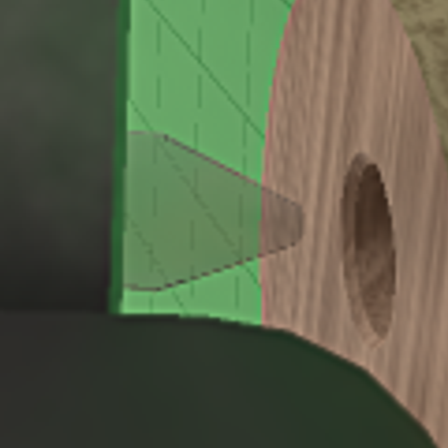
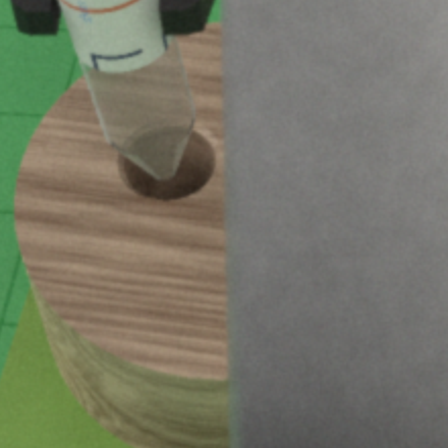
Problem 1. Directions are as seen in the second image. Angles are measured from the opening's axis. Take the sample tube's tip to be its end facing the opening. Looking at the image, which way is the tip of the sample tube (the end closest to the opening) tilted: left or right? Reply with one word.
right
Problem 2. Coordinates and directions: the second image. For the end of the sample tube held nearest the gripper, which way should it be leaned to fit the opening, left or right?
right
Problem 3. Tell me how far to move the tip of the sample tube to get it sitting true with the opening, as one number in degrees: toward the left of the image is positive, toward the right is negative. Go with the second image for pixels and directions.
4.7°
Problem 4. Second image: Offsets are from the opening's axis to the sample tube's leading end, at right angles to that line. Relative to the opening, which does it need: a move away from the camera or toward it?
away
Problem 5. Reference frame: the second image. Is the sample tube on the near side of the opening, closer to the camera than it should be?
Yes
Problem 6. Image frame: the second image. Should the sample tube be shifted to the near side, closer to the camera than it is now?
No
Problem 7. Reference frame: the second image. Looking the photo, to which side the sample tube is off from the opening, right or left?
Left
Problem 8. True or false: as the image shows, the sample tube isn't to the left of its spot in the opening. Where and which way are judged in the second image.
False
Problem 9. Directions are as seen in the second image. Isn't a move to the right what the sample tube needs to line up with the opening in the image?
Yes
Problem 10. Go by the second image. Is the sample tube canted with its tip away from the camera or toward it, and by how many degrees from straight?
Tip toward the camera, 3.5°
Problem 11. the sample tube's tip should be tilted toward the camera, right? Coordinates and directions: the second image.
no
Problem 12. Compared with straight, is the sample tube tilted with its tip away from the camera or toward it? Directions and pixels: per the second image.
It's tilted with its tip toward the camera.
